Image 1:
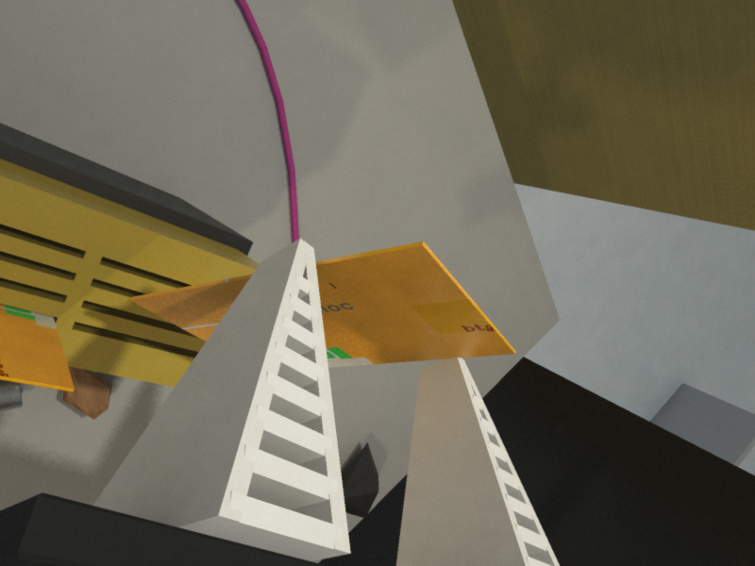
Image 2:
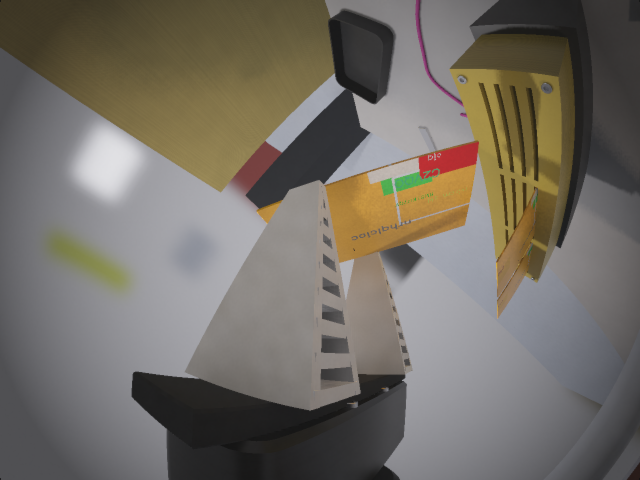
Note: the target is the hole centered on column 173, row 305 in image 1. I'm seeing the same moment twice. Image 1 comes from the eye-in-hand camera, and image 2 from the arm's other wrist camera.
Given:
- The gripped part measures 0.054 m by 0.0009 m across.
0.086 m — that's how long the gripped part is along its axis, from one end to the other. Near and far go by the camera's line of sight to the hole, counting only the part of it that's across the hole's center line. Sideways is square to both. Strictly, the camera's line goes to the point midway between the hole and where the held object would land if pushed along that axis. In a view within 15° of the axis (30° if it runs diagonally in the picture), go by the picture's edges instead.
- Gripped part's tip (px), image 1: [203, 339]
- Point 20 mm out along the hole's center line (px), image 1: [189, 325]
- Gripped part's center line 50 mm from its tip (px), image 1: [342, 322]
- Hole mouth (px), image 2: [507, 133]
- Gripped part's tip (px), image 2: [471, 190]
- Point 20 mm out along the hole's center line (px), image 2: [492, 158]
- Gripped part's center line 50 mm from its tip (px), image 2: [365, 222]
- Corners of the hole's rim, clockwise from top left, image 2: [493, 83], [498, 84], [514, 173], [510, 171]
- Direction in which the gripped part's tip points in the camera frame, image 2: [0.93, -0.28, -0.23]
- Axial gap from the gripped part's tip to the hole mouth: 39.3 mm
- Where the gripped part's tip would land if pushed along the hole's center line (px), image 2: [504, 135]
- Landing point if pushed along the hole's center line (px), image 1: [169, 298]

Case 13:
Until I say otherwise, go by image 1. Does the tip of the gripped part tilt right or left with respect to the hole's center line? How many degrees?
Left, 29.0 degrees

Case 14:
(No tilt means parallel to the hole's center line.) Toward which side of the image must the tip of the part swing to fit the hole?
Right

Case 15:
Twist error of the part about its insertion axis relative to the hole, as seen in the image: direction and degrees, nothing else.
clockwise 11.8°

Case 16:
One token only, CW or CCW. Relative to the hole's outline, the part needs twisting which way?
CCW

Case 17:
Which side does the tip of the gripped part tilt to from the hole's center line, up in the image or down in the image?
Down

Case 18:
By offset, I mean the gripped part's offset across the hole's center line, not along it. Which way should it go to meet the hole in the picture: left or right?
Right

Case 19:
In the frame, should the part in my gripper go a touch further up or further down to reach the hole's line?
down

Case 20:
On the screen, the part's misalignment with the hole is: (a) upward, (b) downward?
(a) upward
